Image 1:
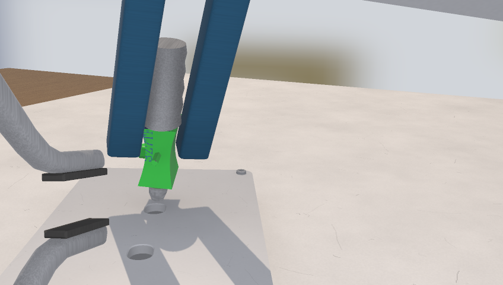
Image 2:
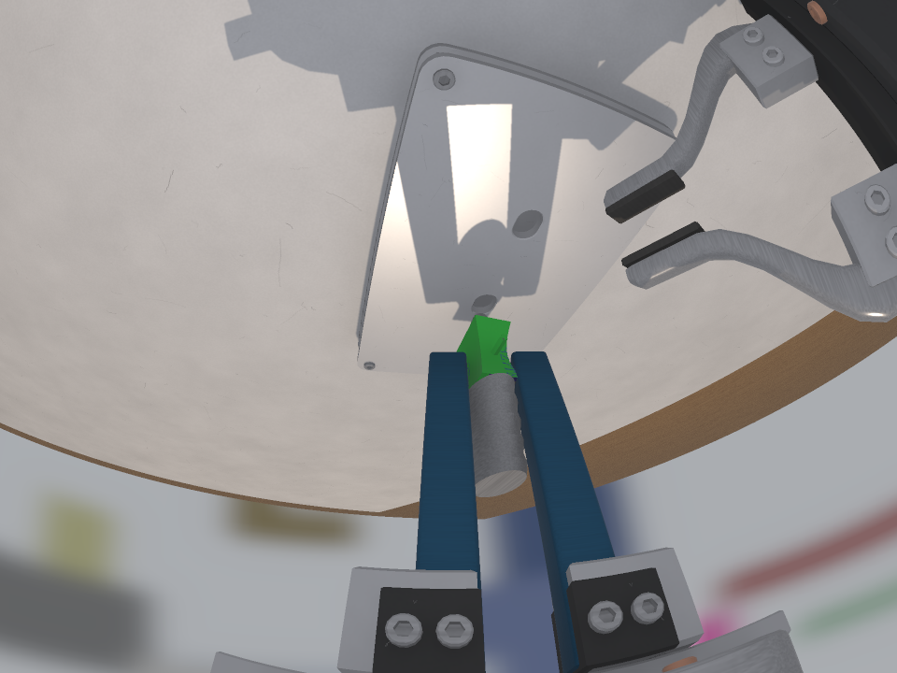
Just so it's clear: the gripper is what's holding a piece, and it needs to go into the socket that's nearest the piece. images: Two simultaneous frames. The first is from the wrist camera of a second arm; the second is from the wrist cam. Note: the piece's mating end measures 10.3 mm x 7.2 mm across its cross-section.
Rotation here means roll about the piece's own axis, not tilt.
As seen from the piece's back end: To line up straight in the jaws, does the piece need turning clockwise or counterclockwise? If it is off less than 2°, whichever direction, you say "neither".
counterclockwise

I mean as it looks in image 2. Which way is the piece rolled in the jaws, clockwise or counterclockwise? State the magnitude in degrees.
17° clockwise

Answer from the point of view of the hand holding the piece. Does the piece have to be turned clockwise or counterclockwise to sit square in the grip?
counterclockwise

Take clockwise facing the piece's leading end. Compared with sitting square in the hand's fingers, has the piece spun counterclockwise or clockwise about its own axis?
counterclockwise
